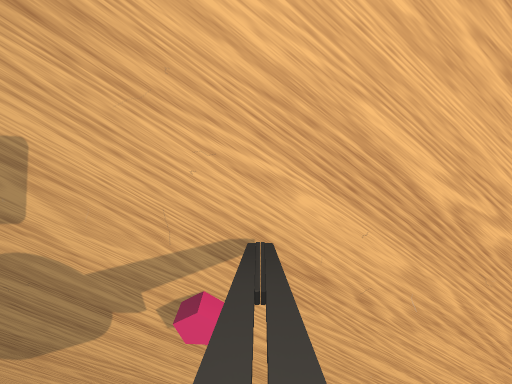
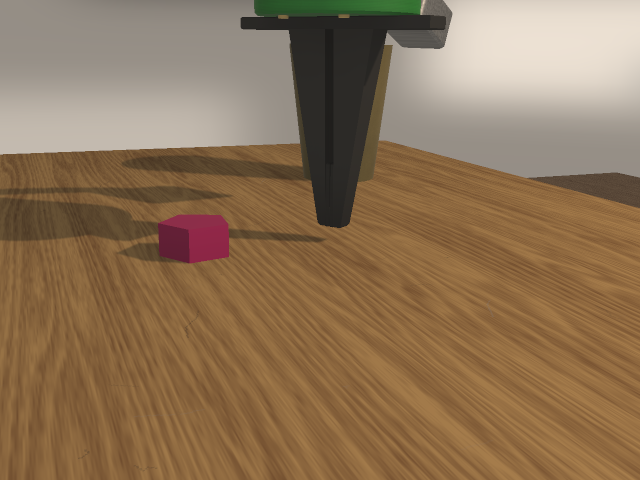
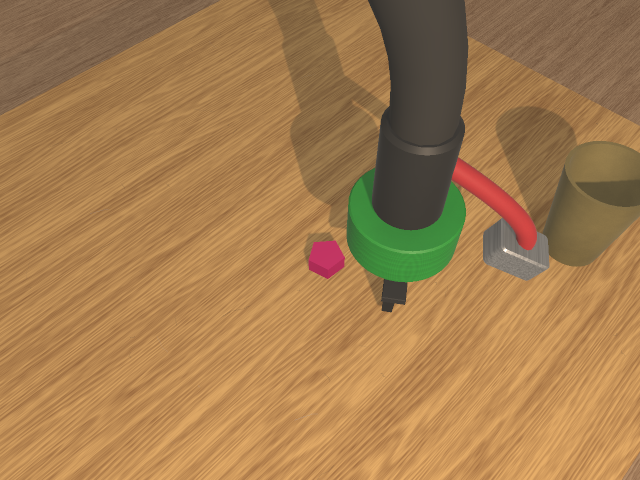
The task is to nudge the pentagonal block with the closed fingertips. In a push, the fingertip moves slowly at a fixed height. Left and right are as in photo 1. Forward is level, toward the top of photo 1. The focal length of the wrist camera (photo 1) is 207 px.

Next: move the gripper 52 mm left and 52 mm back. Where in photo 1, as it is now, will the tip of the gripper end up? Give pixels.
(182, 308)

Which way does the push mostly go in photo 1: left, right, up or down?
left

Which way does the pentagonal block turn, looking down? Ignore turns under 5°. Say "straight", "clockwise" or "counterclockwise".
counterclockwise
